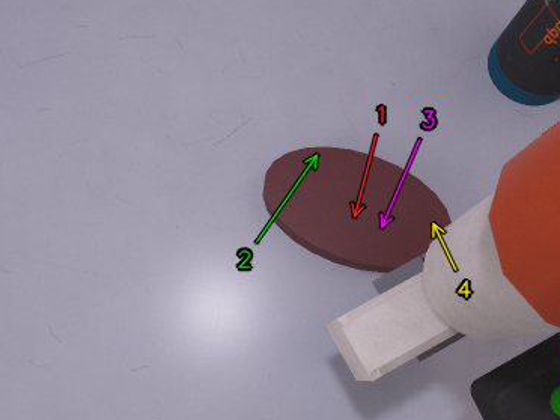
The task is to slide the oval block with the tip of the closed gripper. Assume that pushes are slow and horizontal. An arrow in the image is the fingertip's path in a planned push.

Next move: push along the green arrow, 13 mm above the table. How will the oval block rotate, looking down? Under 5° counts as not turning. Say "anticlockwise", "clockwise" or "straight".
clockwise
